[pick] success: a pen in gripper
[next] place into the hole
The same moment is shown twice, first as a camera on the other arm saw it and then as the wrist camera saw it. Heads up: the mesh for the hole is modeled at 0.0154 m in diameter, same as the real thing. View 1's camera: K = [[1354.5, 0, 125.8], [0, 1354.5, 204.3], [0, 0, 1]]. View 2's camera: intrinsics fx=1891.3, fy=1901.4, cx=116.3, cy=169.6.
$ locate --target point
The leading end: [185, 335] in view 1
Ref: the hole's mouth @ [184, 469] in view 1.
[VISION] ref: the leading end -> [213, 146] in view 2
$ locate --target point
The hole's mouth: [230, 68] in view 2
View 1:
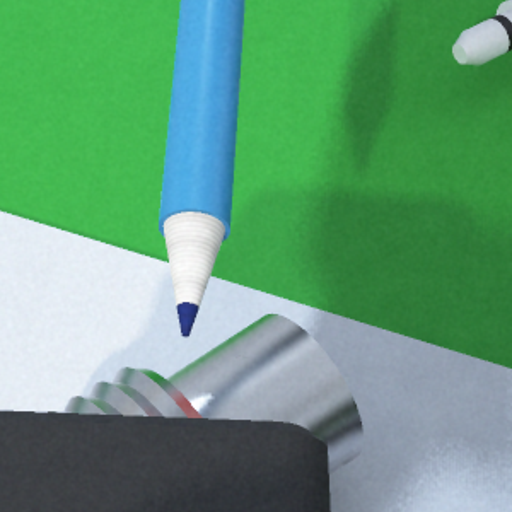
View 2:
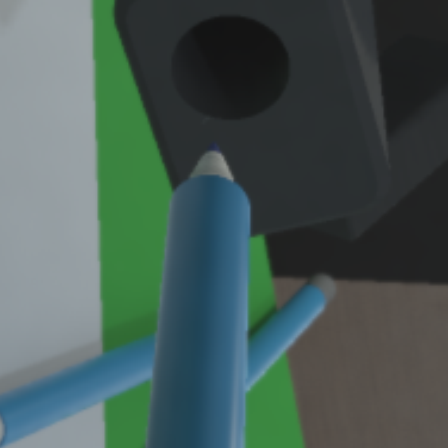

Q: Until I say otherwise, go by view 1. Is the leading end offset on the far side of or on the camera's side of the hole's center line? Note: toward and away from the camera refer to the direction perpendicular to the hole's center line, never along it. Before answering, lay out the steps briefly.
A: View 1: leading end at [185, 335], hole at [184, 469]
View 2: leading end at [213, 146], hole at [230, 68]
Let g be the gap along the axis, d the offset away from view 1's camera, and s the offset to the right in view 1
s ≈ -0.2 mm
In view 1 it looks 16.1 mm out along the axis: 0.93 g - 0.37 d = 16.1
In view 2 it looks -1.7 mm across the axis (right is positive): -0.97 d - 0.25 s = -1.7
Solving: g = 18.0 mm, d = 1.8 mm
Answer: far side

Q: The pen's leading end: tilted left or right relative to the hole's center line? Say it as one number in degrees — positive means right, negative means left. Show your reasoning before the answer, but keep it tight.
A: Leading end at [185, 335]
30 mm back along its center line: [201, 135]
If it were straight, that would be at [188, 136]
The difference has a component of 13.1 px right
At about 7.48 px/mm, that's 13.1 / 7.48 = 1.8 mm
Its back end leans asin(1.8 / 30) = 3° that way, so its leading end points left
Answer: -3

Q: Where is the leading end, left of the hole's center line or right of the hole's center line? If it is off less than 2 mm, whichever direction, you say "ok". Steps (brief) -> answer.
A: Leading end at [185, 335], hole at [184, 469]
Gap along the axis ≈ 18.1 mm
Pushed straight in, it lands at [183, 475]
Its miss has a component of 1.6 px left
Scale that way ≈ 8.77 px/mm
Offset = 1.6 / 8.77 = 0.2 mm
Answer: ok

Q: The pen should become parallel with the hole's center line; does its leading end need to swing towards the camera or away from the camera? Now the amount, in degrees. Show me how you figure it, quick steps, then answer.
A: Leading end at [185, 335]
30 mm back along its center line: [201, 135]
If it were straight, that would be at [188, 136]
The difference has a component of 0.9 px towards the camera
At about 4.39 px/mm, that's 0.9 / 4.39 = 0.2 mm
Its back end leans asin(0.2 / 30) = 0° that way
Answer: 0 degrees
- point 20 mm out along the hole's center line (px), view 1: [187, 314]
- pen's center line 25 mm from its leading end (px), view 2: [206, 254]
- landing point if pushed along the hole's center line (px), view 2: [216, 72]
